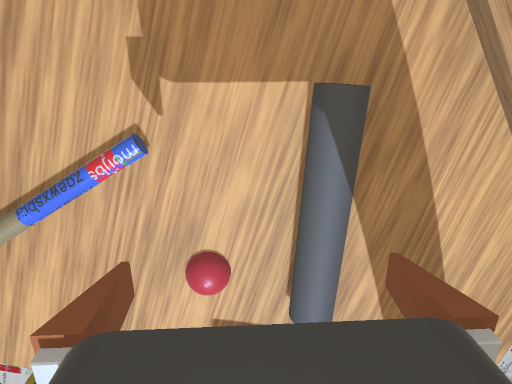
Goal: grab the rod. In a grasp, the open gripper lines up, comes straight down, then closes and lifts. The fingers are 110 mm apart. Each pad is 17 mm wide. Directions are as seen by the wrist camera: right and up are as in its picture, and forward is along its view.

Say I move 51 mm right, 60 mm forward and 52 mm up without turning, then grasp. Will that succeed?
No.

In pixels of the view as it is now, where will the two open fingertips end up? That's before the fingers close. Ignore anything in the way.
(254, 165) and (432, 162)
